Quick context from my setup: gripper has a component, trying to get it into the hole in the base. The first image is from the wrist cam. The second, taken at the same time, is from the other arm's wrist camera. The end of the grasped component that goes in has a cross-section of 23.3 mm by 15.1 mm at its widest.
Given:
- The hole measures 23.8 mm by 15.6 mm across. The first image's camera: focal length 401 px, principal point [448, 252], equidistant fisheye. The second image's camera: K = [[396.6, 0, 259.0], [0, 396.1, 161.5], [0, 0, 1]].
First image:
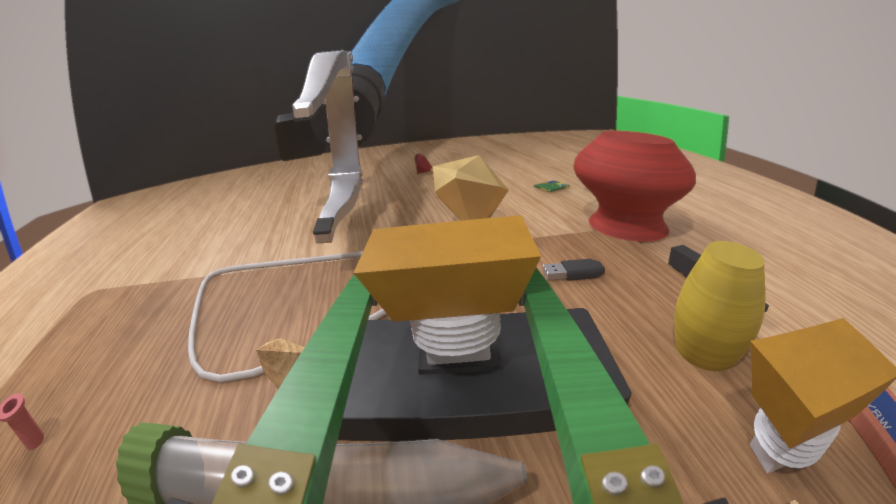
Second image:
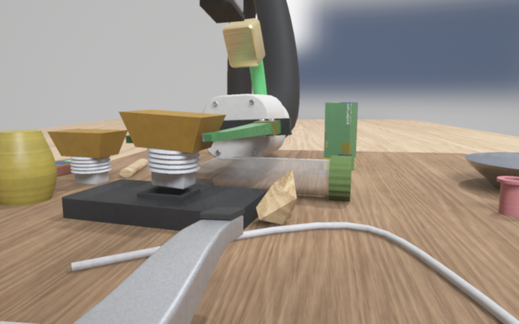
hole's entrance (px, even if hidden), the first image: [459, 348]
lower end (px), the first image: [458, 350]
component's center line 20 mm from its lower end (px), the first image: [454, 307]
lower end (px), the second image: [173, 184]
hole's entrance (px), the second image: [169, 191]
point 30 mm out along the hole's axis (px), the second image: [167, 144]
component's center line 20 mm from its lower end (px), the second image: [173, 154]
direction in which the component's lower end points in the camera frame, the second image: [-0.05, 0.98, 0.18]
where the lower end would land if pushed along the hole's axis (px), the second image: [173, 189]
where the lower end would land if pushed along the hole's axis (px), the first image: [459, 356]
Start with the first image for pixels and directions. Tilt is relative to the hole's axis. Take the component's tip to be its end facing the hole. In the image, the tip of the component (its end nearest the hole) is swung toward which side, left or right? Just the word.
right
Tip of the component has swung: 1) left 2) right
2
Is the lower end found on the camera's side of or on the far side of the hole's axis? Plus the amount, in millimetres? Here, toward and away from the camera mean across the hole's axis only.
5 mm to the camera's side
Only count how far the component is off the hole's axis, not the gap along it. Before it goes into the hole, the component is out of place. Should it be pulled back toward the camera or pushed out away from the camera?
Pushed out
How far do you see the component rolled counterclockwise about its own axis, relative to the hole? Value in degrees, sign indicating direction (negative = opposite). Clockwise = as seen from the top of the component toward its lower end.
-1
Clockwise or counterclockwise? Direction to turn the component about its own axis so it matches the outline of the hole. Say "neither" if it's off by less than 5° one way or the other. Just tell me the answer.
neither
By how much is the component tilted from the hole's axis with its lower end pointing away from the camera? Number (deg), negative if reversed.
-1
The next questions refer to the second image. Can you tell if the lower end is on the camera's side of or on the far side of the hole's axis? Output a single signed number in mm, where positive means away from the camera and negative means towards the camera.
5
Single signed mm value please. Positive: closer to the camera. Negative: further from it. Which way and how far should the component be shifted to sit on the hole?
5
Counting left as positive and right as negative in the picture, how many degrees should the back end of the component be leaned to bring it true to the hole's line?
2°
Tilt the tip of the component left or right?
Right
